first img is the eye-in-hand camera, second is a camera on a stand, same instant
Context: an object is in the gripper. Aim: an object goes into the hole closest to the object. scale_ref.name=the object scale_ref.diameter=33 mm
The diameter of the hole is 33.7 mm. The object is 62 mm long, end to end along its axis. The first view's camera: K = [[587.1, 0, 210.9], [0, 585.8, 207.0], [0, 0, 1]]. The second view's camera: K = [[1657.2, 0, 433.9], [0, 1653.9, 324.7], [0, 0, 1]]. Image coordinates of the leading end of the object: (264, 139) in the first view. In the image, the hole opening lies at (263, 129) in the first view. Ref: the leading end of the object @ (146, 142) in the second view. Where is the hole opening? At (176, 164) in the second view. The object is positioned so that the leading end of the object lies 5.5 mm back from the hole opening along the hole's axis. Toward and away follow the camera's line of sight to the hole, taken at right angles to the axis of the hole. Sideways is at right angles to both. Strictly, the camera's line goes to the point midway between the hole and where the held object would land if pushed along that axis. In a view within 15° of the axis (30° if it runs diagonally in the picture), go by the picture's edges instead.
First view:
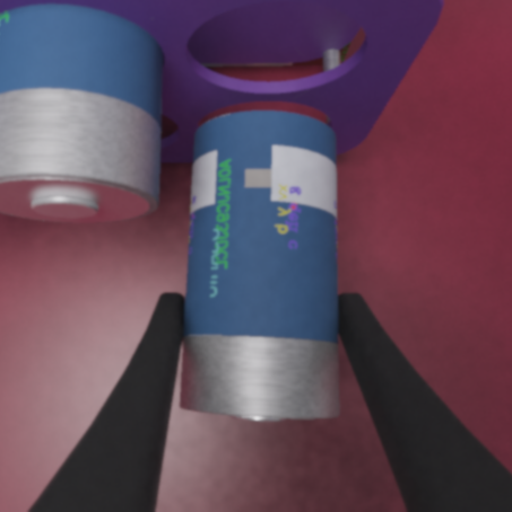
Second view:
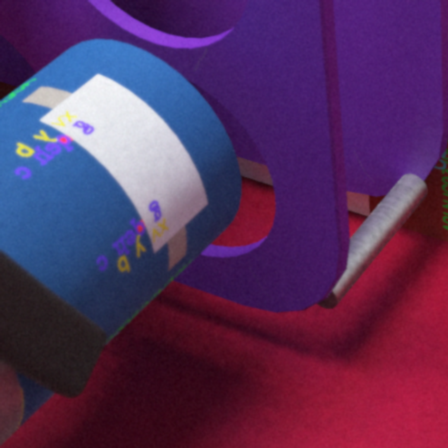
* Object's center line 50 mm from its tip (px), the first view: (259, 357)
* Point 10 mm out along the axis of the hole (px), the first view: (264, 167)
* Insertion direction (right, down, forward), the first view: [0.00, -0.97, 0.25]
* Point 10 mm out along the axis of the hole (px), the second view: (137, 203)
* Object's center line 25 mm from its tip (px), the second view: (30, 241)
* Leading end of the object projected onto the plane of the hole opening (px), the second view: (168, 121)
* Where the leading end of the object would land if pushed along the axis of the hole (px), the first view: (264, 117)
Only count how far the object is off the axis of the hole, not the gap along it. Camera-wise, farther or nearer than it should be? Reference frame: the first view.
Nearer
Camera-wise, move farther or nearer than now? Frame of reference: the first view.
Farther
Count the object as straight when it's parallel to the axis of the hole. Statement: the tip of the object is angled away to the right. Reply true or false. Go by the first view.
true
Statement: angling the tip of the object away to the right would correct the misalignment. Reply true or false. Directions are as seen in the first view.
false
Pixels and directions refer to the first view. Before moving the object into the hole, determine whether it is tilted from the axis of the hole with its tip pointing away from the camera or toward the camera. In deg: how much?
Away, 1°
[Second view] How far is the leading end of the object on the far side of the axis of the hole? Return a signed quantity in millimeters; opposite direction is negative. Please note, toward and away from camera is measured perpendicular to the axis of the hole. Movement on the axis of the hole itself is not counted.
-5.6
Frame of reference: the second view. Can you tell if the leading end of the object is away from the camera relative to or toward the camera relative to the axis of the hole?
Toward
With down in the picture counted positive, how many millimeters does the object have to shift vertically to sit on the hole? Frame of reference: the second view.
5.2 mm
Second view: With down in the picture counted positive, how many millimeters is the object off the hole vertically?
-5.2 mm
